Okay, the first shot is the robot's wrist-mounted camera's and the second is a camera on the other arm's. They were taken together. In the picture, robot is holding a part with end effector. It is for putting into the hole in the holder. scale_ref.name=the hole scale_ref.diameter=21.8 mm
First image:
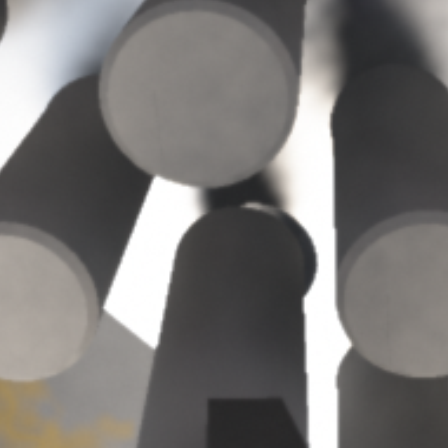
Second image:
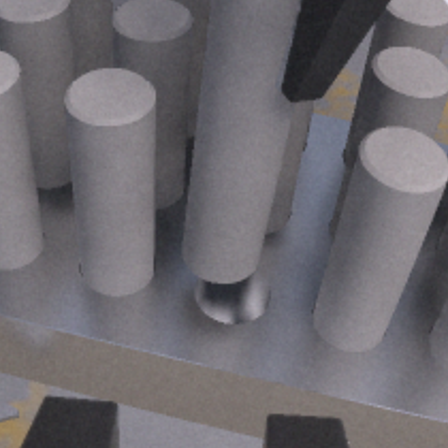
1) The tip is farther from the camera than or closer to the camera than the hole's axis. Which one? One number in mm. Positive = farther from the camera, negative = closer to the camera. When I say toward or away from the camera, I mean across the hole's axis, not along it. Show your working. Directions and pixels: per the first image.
The first image: tip at [238, 263], hole at [256, 262]
The second image: tip at [220, 255], hole at [232, 292]
Let g be the gap along the axis, d the offset away from the first image's camera, and s the offset to the right in the first image
s ≈ -2.9 mm
In the first image it looks 0.6 mm out along the axis: 0.42 g + 0.91 d + 0.02 s = 0.6
In the second image it looks 9.5 mm out along the axis: 0.6 g - 0.7 d + 0.37 s = 9.5
Solving: g = 12.0 mm, d = -4.8 mm
Final answer: -4.8
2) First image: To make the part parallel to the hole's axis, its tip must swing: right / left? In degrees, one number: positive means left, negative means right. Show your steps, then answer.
Tip at [238, 263]
30 mm back along its center line: [231, 356]
If it were straight, that would be at [223, 353]
The difference has a component of 8.7 px right
At about 7.19 px/mm, that's 8.7 / 7.19 = 1.2 mm
Its back end leans asin(1.2 / 30) = 2° that way, so its tip points left
Final answer: -2
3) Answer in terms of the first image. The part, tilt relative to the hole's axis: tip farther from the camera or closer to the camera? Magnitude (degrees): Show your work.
If it were straight, the part would be seen about 25° from end-on
It's seen about 26° from end-on
Its back end leans 26 - 25 = 1° farther from the camera, so its tip points closer to the camera
Final answer: closer, 1 degree
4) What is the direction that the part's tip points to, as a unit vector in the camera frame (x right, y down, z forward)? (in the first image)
[0.09, -0.59, 0.80]
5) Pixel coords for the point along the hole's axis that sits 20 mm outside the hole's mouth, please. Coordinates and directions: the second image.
[239, 246]
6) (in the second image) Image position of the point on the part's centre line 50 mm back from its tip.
[244, 116]
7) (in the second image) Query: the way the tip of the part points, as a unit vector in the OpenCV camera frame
[-0.09, 0.58, 0.81]
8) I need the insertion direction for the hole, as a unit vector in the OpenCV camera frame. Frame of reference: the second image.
[-0.05, 0.58, 0.82]
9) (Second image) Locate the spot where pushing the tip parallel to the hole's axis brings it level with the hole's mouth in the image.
[217, 281]
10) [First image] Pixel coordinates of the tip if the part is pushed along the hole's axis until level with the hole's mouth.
[243, 234]
